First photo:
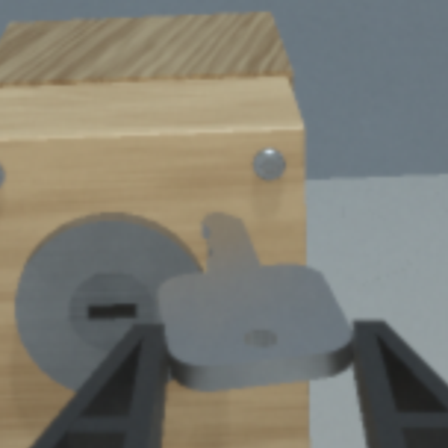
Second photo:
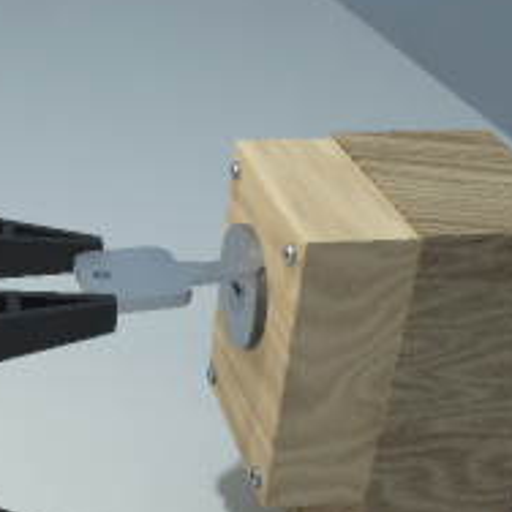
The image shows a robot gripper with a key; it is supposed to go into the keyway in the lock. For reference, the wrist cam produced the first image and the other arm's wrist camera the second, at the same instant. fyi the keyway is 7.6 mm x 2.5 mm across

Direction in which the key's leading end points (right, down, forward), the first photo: [-0.10, -0.19, 0.98]
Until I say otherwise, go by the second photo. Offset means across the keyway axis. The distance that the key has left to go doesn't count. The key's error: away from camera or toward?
Toward the camera.
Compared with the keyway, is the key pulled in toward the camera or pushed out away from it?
Pulled in
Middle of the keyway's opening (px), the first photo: (112, 311)
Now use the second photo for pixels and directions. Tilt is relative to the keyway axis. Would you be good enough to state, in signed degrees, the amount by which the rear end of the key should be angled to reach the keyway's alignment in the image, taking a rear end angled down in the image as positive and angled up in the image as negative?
-3°
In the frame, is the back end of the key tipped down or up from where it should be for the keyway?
down
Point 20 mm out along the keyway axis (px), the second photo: (153, 290)
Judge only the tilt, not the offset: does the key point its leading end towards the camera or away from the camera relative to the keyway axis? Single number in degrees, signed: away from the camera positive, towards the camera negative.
+6
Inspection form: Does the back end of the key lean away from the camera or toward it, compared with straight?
The back end leans 6° toward the camera.
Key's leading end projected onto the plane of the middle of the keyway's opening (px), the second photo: (263, 266)
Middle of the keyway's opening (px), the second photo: (236, 287)
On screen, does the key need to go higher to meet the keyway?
No
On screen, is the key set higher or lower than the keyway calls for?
higher
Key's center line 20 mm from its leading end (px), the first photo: (237, 284)
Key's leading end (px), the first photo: (214, 219)
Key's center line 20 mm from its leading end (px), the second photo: (175, 274)
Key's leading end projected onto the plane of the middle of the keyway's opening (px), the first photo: (214, 218)
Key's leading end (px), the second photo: (262, 266)
